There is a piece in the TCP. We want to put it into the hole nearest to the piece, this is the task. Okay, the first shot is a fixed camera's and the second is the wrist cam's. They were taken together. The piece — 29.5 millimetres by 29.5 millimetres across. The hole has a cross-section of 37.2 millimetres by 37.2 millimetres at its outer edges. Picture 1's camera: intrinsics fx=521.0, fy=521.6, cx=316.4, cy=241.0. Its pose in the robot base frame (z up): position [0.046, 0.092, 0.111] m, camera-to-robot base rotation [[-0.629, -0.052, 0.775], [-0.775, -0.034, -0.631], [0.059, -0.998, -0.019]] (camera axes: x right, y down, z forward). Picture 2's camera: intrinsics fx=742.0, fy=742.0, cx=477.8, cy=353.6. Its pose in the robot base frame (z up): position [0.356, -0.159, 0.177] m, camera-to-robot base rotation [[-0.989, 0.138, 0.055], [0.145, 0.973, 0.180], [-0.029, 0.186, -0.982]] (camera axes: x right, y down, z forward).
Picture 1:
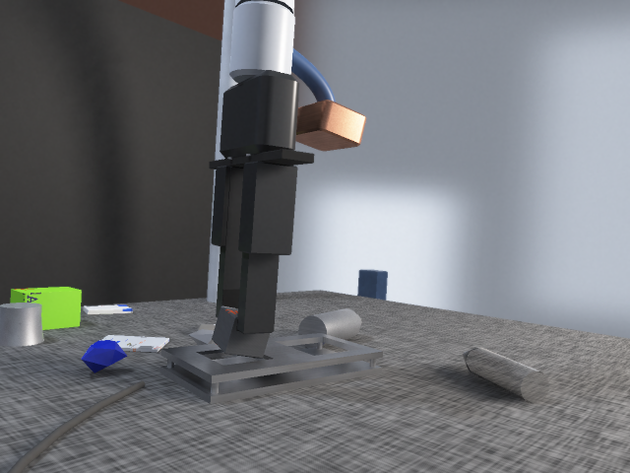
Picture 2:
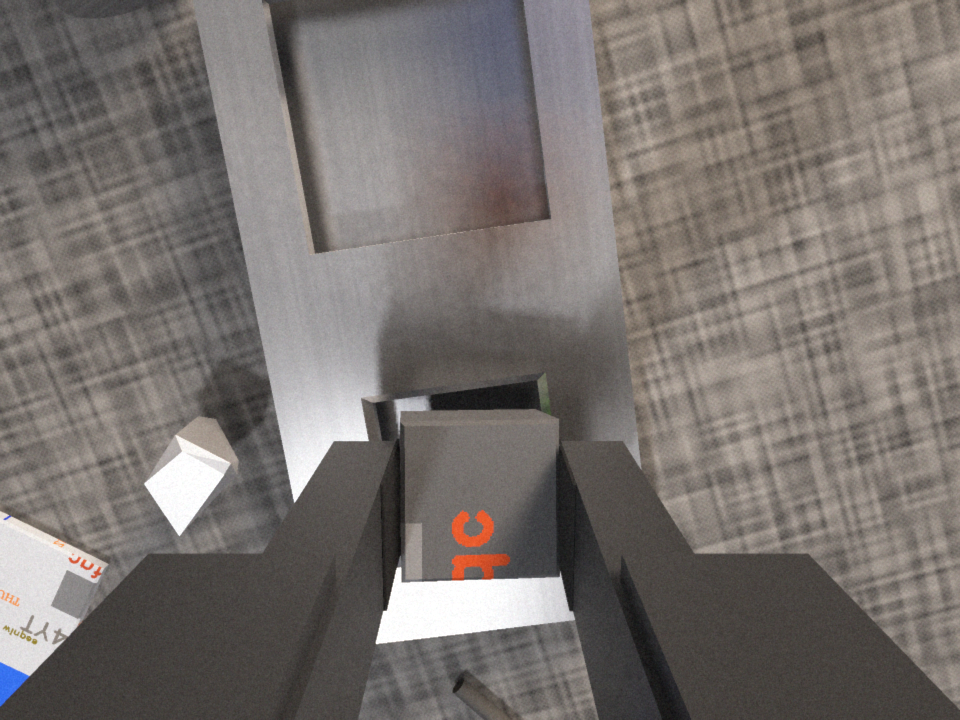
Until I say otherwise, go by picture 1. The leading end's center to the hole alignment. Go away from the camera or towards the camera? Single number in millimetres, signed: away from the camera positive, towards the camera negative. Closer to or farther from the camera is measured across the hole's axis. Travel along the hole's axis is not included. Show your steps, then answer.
Picture 1: leading end at (236, 349), hole at (234, 355)
Picture 2: leading end at (468, 477), hole at (466, 473)
Let g be the gap along the axis, d the offset away from picture 1's camera, and s the offset to the right in picture 1
s ≈ 1.0 mm
In picture 1 it looks 4.3 mm out along the axis: 0.97 g + 0.24 d = 4.3
In picture 2 it looks 0.7 mm across the axis (right is positive): -0.96 d + 0.26 s = 0.7
Solving: g = 4.5 mm, d = -0.5 mm
So: 0.5
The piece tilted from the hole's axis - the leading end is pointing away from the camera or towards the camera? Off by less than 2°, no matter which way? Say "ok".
Away
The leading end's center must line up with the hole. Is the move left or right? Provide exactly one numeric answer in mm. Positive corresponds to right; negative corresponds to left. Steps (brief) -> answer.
Leading end at (236, 349), hole at (234, 355)
Gap along the axis ≈ 4.5 mm
Pushed straight in, it lands at (236, 355)
Its miss has a component of 1.4 px right
Scale that way ≈ 1.39 px/mm
Offset = 1.4 / 1.39 = 1.0 mm
So: -1.0
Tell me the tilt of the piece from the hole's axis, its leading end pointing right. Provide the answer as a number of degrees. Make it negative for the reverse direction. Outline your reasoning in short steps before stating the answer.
Leading end at (236, 349)
10 mm back along its center line: (240, 336)
If it were straight, that would be at (237, 335)
The difference has a component of 3.1 px right
At about 1.39 px/mm, that's 3.1 / 1.39 = 2.2 mm
Its tail end leans asin(2.2 / 10) = 13° that way, so its leading end points left
So: -13
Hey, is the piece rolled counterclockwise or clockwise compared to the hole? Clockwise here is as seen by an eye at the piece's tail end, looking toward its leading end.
Clockwise
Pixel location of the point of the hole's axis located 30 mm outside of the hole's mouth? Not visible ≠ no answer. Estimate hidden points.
(237, 314)
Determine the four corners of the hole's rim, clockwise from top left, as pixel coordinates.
(199, 352), (243, 347), (270, 358), (224, 364)
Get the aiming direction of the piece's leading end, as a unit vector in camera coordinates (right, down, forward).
[-0.28, 0.96, 0.03]
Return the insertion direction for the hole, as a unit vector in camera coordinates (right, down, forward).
[-0.06, 1.00, 0.02]
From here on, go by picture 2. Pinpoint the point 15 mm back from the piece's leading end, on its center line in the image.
(475, 489)
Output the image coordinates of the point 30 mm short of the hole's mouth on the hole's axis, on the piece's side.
(459, 529)
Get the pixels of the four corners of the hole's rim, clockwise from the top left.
(371, 405), (537, 382), (559, 539), (398, 559)
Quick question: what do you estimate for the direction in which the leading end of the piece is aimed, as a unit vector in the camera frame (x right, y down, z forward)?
[-0.10, 0.00, 1.00]
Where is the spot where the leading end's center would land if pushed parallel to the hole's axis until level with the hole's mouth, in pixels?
(469, 470)
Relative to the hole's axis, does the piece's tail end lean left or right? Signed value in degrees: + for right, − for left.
6
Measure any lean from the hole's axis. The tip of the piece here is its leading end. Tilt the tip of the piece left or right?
Right
